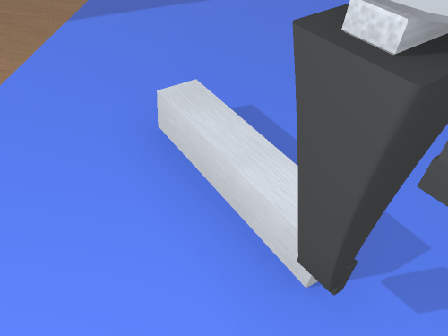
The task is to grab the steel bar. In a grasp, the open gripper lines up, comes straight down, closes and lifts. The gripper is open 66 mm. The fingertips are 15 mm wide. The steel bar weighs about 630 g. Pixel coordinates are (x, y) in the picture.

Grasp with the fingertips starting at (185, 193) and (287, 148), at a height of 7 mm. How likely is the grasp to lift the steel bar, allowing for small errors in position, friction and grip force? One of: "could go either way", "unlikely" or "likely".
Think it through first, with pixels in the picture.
Way in: clear.
The fingers overlap it by 16 mm from their tips.
Width at the pads: 26 mm
Once gripped, the pads press on it head-on.
Weight: about 630 g
Center of mass: (242, 166), 3 mm horizontally from the middle of where it's gripped
The pads can hold that.
Answer: likely
